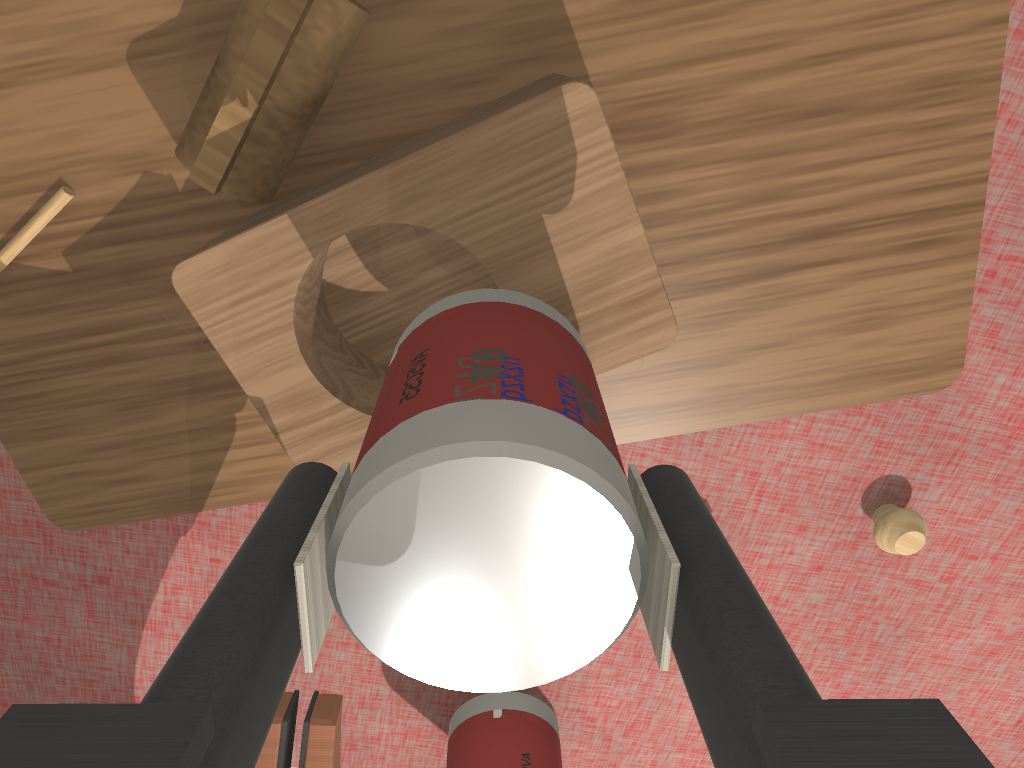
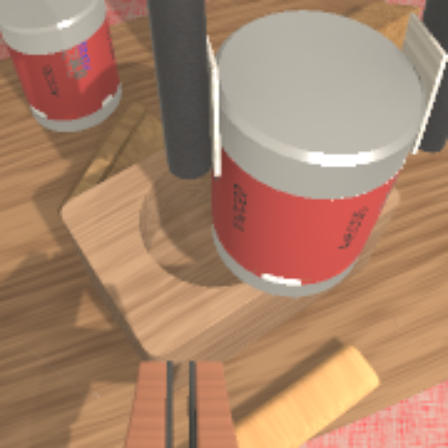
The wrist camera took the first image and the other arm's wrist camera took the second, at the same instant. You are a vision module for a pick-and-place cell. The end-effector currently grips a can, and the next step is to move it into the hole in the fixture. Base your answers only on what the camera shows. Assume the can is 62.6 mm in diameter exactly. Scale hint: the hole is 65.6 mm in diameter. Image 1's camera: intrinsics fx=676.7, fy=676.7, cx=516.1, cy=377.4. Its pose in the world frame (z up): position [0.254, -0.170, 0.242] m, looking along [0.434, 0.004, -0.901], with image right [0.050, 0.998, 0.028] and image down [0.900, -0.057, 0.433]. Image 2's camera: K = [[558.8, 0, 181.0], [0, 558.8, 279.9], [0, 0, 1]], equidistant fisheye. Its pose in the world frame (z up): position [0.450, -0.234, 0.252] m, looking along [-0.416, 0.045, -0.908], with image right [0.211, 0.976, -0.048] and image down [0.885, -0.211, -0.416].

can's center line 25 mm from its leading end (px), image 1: (490, 422)
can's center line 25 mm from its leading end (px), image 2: (295, 195)
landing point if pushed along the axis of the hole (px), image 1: (491, 372)
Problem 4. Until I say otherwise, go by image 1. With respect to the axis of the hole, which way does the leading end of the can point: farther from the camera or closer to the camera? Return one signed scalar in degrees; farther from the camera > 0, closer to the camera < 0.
0
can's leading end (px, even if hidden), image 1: (491, 383)
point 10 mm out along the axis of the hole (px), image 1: (396, 341)
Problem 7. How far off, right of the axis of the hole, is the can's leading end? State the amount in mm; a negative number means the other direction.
30.0
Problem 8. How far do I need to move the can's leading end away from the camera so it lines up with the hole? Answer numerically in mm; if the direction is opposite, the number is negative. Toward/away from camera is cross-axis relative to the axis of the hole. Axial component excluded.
-9.8
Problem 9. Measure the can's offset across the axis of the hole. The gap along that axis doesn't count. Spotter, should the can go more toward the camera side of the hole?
Yes
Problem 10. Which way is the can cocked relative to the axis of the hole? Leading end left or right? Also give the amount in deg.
0°
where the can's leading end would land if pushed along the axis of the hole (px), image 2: (285, 237)
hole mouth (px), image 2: (214, 217)
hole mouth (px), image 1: (401, 329)
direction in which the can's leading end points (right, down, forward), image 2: [0.05, 0.42, 0.91]
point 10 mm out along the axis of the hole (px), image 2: (215, 205)
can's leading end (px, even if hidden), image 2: (287, 228)
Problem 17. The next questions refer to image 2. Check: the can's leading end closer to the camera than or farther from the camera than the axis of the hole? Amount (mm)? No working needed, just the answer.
5.7 mm closer
